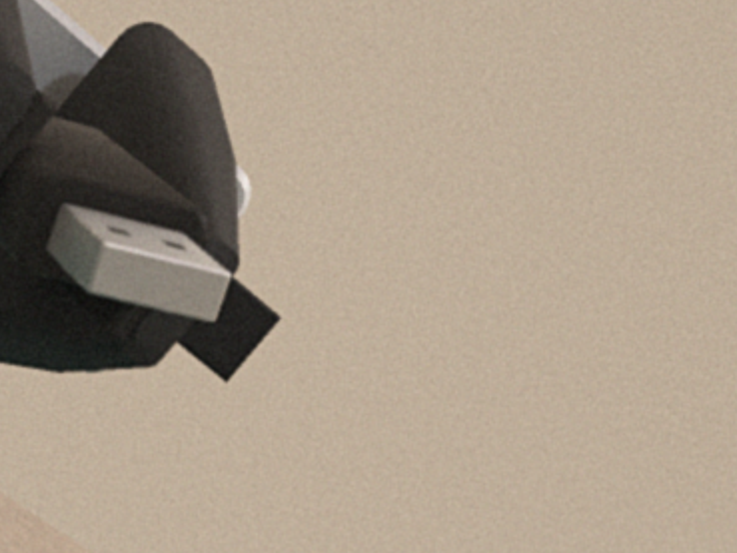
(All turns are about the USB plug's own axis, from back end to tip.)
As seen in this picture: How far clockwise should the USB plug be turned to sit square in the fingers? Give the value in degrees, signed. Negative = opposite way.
+23
